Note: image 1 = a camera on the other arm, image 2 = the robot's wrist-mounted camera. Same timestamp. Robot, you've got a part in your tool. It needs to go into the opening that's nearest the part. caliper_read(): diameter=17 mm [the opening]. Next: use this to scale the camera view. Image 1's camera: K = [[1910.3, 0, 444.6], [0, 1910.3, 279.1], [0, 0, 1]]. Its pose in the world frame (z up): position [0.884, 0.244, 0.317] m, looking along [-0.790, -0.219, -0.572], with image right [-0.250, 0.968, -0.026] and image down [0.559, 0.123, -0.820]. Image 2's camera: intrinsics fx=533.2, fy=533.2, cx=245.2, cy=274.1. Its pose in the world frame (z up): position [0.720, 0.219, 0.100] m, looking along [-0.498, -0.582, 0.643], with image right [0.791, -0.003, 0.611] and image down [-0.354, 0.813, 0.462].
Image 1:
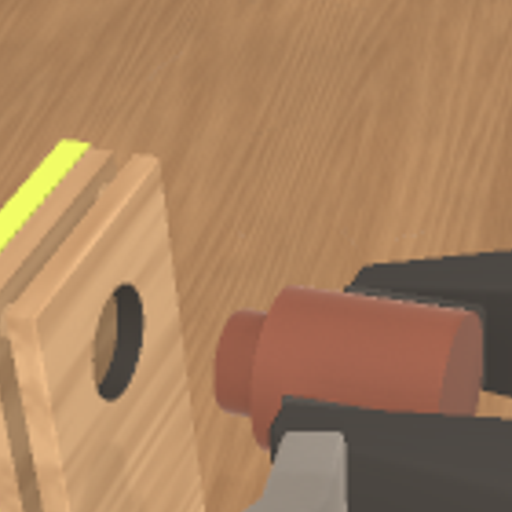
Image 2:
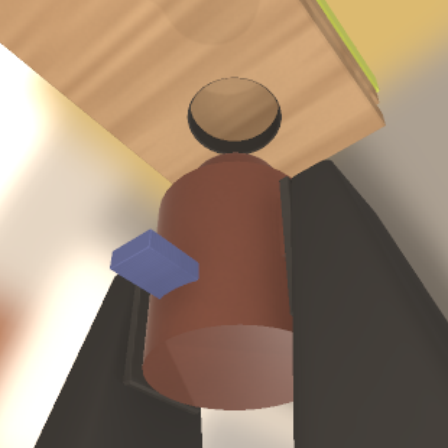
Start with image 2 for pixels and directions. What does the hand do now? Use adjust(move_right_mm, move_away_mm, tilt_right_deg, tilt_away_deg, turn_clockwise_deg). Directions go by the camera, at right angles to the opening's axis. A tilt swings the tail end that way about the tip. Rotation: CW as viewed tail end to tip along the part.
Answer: adjust(0.0, 0.0, 0, 0, 0)
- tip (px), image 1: [232, 360]
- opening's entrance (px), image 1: [118, 342]
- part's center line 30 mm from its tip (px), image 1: [430, 392]
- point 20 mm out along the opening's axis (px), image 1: [245, 362]
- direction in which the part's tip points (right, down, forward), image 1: [-0.96, -0.14, 0.24]
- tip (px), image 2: [235, 186]
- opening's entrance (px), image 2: [234, 119]
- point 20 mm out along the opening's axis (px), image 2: [235, 195]
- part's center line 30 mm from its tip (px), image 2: [237, 343]
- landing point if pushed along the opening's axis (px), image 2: [234, 119]
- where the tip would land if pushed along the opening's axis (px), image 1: [118, 342]

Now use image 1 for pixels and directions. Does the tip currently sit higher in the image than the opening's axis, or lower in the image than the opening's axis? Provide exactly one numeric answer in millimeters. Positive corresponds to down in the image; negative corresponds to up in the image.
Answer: 0.0

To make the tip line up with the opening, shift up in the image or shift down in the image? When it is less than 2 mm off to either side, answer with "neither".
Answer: neither
